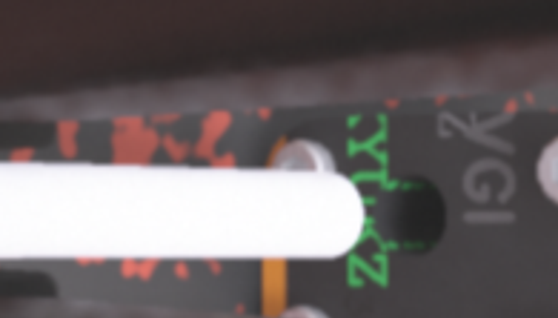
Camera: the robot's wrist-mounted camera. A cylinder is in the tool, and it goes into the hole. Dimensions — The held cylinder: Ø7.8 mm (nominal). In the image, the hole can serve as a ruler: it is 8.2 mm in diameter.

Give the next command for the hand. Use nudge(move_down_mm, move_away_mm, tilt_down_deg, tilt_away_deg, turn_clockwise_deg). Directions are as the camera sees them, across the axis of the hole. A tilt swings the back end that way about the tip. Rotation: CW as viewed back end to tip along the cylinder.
nudge(0.0, 0.0, 0, 0, 0)
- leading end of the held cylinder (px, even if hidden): x=329, y=214
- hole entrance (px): x=409, y=215
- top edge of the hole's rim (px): x=408, y=172
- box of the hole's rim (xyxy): [372, 173, 446, 257]
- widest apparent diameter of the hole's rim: 85 px
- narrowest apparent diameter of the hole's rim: 74 px
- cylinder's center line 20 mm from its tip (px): x=178, y=212
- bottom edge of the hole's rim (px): x=409, y=258
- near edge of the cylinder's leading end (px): x=360, y=214
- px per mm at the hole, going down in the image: 10.5
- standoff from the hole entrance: 11.5 mm
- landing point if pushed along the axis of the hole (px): x=409, y=215
